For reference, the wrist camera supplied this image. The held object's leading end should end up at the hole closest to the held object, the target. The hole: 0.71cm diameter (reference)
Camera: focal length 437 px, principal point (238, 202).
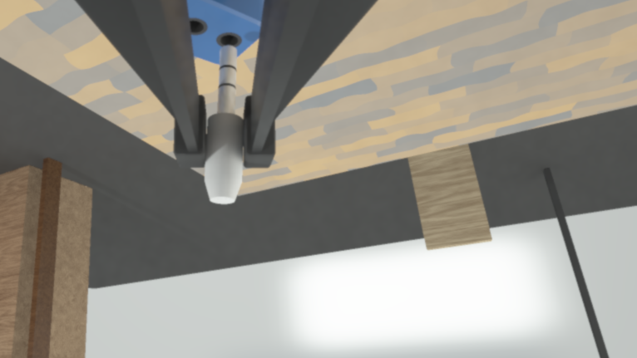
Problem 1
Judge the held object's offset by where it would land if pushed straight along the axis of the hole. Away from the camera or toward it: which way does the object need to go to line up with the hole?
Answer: away
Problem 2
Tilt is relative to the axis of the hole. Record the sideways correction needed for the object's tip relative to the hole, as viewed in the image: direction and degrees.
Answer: Left, 2°
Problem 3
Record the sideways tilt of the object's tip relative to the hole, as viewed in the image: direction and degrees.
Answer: Right, 2°
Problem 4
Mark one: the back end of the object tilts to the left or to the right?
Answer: left
